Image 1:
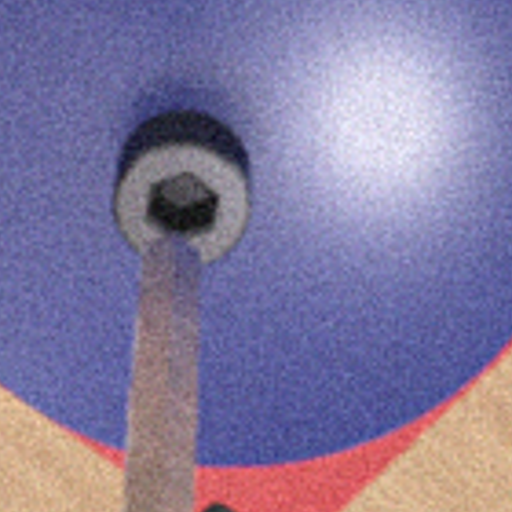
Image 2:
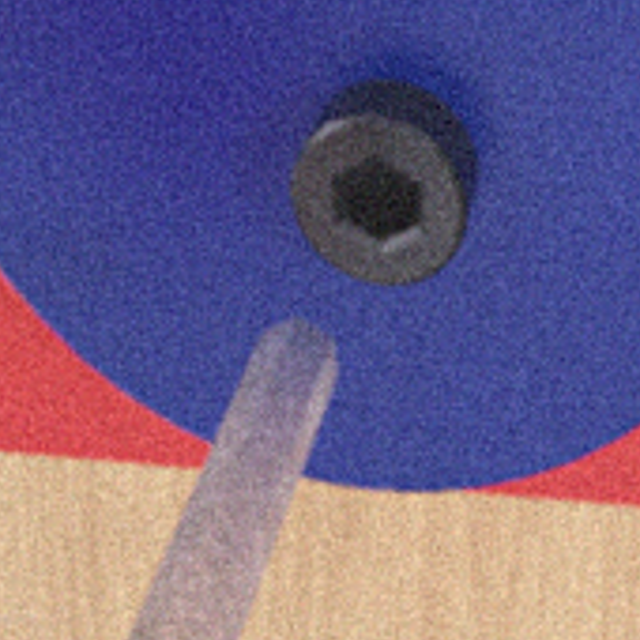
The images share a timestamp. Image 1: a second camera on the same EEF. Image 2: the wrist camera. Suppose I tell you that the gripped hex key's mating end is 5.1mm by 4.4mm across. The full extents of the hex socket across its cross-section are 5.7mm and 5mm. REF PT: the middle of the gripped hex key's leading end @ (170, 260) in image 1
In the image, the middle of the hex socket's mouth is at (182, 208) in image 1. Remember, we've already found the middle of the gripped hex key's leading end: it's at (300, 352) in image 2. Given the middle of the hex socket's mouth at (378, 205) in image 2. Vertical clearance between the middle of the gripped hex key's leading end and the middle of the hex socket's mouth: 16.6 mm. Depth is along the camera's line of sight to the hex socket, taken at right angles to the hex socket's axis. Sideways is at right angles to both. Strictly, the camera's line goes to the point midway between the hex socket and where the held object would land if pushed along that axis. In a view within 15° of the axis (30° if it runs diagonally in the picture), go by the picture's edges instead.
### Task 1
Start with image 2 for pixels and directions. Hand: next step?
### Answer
Move the gripped hex key 1.1 mm right and 3.4 mm towards the camera. Then slide it straight in.
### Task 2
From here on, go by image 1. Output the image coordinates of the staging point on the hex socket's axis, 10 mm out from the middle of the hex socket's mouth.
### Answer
(179, 262)
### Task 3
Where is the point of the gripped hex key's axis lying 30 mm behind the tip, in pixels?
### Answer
(159, 471)
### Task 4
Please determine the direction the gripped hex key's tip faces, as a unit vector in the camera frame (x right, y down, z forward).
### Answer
[0.01, -0.59, 0.81]
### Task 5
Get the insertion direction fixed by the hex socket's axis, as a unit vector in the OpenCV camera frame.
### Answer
[0.01, -0.59, 0.81]
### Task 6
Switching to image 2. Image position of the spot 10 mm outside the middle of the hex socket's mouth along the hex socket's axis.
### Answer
(353, 269)
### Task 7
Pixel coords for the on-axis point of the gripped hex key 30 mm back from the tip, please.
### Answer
(191, 622)
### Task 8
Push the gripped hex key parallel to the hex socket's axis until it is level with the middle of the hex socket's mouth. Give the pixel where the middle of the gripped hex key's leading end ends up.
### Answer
(345, 240)
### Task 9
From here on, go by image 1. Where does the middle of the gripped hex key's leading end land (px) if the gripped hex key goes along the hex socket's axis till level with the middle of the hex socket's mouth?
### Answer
(174, 170)
